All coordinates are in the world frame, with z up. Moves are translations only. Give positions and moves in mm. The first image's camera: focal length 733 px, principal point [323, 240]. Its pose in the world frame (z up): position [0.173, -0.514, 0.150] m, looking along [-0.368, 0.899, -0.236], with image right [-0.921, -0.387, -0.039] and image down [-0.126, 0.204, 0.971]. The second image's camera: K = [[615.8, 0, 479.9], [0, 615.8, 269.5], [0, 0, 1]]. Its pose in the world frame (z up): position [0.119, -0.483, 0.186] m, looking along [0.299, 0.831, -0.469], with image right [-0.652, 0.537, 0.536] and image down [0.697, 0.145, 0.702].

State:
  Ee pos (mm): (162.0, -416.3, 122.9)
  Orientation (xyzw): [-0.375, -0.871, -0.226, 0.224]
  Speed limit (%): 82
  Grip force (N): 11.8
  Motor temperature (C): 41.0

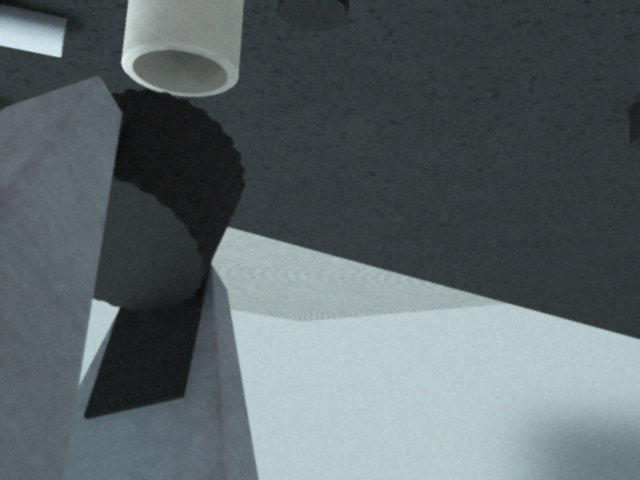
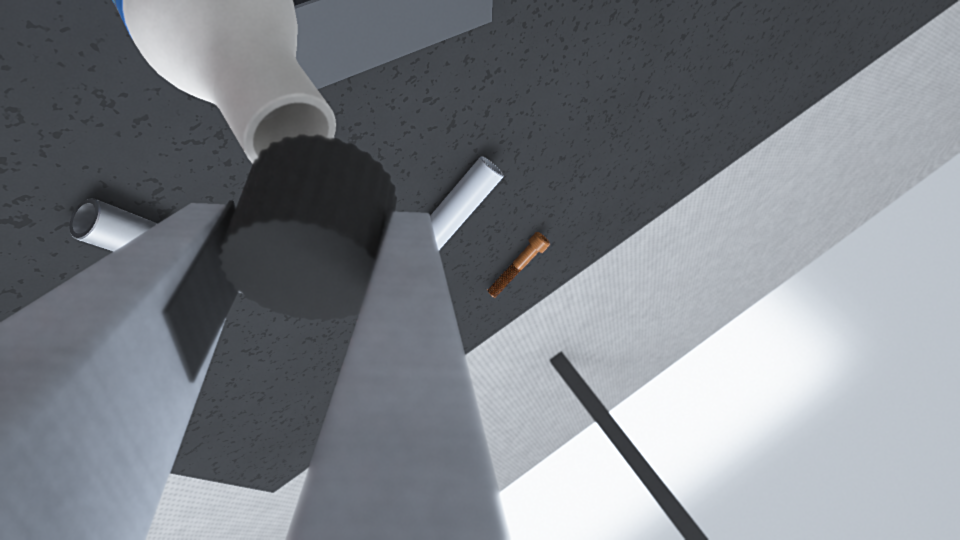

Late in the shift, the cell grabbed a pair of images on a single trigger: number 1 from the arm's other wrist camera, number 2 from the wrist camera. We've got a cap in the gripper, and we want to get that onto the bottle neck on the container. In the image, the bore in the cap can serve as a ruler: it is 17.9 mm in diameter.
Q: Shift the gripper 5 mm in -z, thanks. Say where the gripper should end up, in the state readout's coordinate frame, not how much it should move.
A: (162.0, -416.3, 117.9)
